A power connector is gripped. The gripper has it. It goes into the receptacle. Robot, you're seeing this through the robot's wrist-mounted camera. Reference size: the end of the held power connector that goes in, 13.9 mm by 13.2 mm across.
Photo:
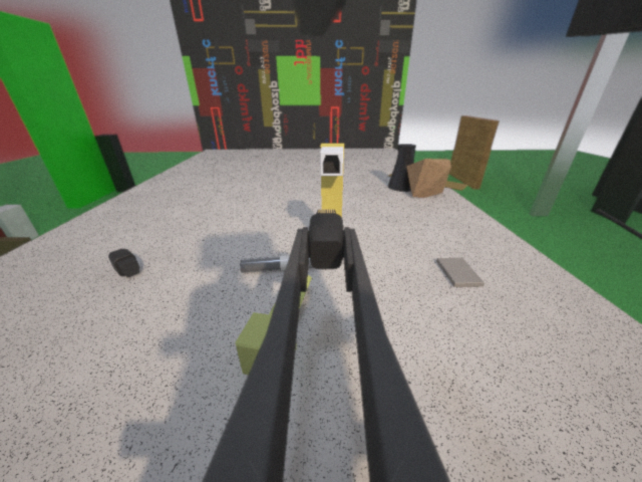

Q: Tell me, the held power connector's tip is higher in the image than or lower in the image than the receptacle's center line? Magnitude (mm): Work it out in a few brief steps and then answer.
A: Leading end at (326, 220), receptacle at (331, 164)
Gap along the axis ≈ 91.1 mm
Pushed straight in, it lands at (331, 174)
Its miss has a component of 10.6 px toward the bottom of the picture
Scale that way ≈ 1.19 px/mm
Offset = 10.6 / 1.19 = 8.9 mm
So: Lower, 8.9 mm
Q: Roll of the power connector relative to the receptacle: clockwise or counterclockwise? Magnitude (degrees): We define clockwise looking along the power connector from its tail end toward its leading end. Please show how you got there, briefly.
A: Across its leading end, its midline runs from (314, 220) to (338, 220)
Matched to the receptacle, that would run from (314, 220) to (338, 220)
So it's rolled about 0°
So: 0°
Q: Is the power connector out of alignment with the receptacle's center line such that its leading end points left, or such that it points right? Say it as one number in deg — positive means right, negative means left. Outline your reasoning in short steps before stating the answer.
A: Leading end at (326, 220)
30 mm back along its center line: (326, 255)
If it were straight, that would be at (323, 248)
The difference has a component of 2.9 px right
At about 2.2 px/mm, that's 2.9 / 2.2 = 1.3 mm
Its tail end leans asin(1.3 / 30) = 2° that way, so its leading end points left
So: -2
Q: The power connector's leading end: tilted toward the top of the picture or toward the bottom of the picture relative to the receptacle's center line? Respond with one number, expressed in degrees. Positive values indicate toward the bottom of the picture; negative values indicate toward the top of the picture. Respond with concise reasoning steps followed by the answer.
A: Leading end at (326, 220)
30 mm back along its center line: (326, 255)
If it were straight, that would be at (323, 248)
The difference has a component of 7.0 px toward the bottom of the picture
At about 1.88 px/mm, that's 7.0 / 1.88 = 3.7 mm
Its tail end leans asin(3.7 / 30) = 7° that way, so its leading end points toward the top of the picture
So: -7
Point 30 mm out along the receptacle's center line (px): (330, 173)
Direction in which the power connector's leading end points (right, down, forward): [0.00, -0.59, 0.81]
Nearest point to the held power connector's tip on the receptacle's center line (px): (327, 204)
